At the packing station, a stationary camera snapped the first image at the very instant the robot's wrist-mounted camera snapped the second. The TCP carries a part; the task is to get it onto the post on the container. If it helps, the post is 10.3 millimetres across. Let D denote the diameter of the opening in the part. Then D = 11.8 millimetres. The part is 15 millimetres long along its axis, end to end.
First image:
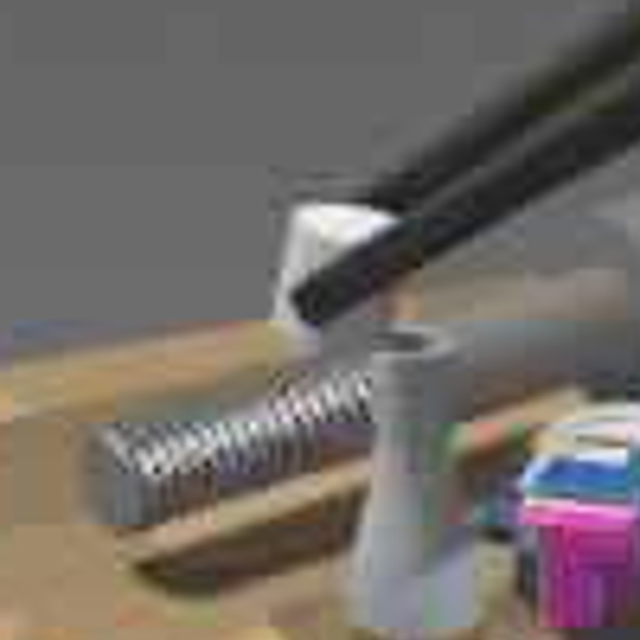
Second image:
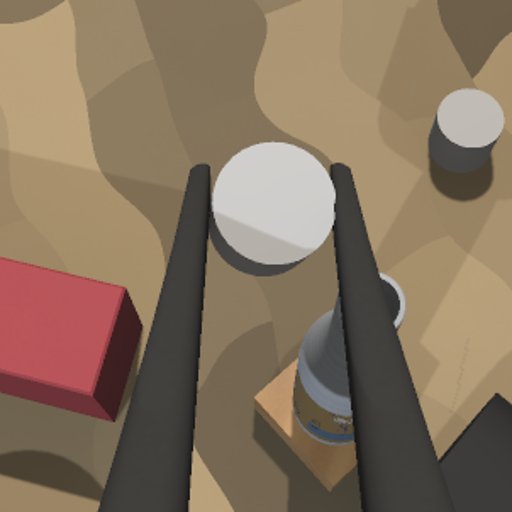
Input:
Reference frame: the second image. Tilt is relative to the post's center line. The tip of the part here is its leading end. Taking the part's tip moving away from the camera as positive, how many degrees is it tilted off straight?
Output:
10.7°

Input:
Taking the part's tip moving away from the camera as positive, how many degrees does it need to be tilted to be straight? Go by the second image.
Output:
-10.7°

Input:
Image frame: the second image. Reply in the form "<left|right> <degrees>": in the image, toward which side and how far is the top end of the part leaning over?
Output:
right 7.5

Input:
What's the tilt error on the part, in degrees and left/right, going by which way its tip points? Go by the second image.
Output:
7.5° left

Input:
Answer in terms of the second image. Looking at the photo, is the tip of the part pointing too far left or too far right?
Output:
It's pointing too far left.

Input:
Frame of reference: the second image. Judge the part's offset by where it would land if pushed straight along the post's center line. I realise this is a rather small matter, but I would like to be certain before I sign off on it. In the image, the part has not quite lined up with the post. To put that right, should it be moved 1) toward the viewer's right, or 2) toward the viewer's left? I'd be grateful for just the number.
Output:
1

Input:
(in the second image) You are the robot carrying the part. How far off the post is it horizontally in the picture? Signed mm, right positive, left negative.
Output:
-17.4 mm

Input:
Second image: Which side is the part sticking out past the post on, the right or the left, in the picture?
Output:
left

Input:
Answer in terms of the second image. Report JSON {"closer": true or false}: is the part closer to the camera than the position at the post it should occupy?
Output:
{"closer": false}

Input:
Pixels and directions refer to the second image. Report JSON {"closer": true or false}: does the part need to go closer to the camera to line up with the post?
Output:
{"closer": true}
